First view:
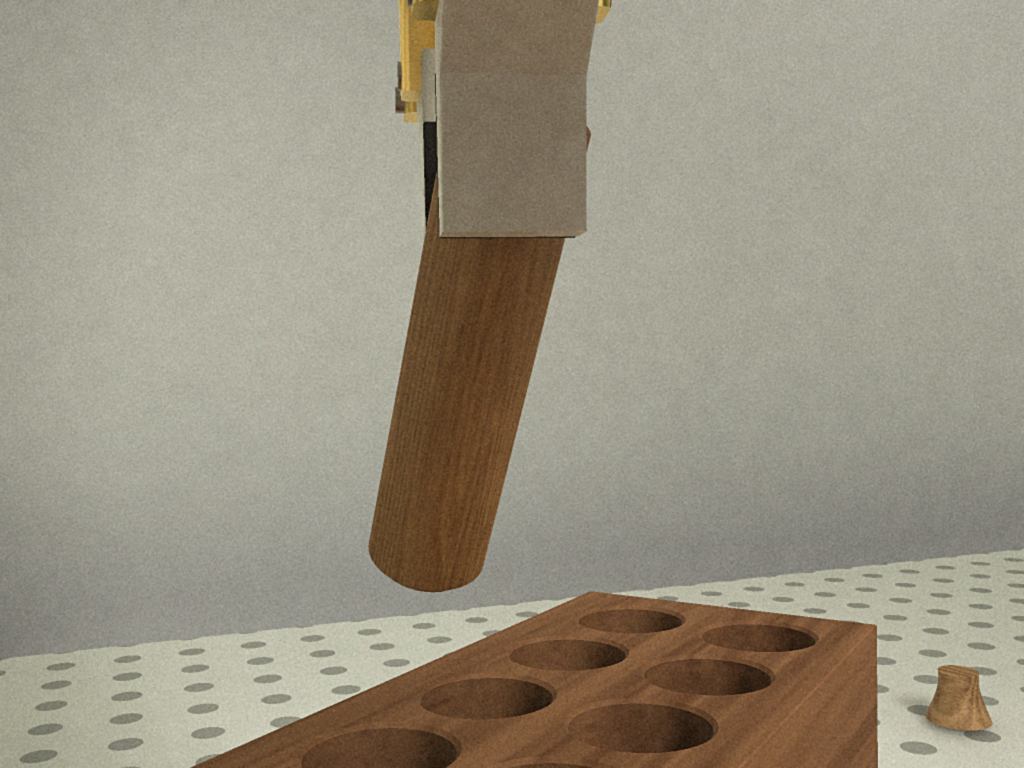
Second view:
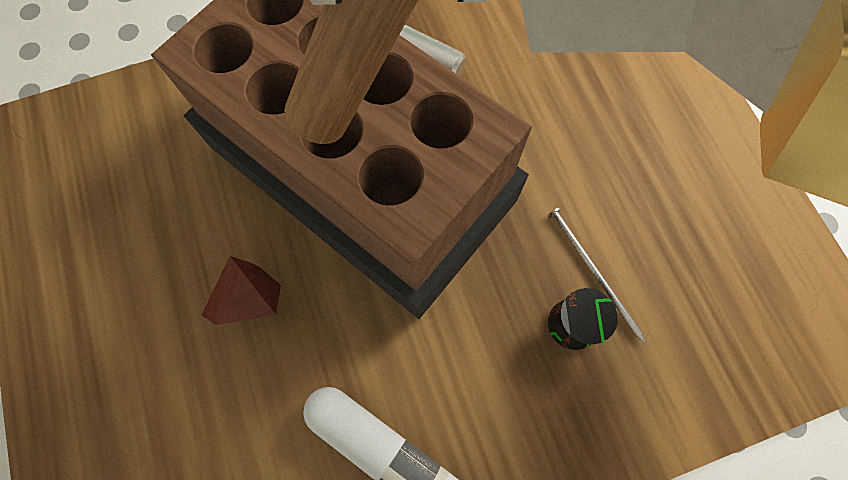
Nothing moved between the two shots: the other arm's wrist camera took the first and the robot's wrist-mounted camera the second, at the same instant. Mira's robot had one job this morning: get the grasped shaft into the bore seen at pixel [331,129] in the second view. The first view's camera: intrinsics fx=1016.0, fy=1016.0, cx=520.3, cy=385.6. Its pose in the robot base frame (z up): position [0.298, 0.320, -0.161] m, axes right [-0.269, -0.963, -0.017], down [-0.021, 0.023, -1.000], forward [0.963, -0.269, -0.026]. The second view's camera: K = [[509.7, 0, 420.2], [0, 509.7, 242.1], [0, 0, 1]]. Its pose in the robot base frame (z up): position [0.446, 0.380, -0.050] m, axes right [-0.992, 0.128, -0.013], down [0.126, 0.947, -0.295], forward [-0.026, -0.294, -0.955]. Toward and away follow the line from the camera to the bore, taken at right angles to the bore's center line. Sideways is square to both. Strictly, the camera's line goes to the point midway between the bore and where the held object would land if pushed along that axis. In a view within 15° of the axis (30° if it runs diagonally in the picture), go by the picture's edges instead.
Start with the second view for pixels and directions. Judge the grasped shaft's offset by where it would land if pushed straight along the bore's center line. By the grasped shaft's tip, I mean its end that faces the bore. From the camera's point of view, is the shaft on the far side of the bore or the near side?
The near side

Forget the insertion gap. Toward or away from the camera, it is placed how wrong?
Too much toward the camera
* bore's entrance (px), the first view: (486, 694)
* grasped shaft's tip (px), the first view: (424, 561)
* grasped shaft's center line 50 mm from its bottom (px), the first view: (481, 300)
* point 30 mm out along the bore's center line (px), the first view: (483, 523)
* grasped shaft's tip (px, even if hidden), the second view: (314, 121)
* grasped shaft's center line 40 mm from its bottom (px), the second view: (357, 29)
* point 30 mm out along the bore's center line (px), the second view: (314, 82)
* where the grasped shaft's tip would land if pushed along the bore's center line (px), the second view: (327, 154)
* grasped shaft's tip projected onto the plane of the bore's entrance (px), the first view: (427, 697)
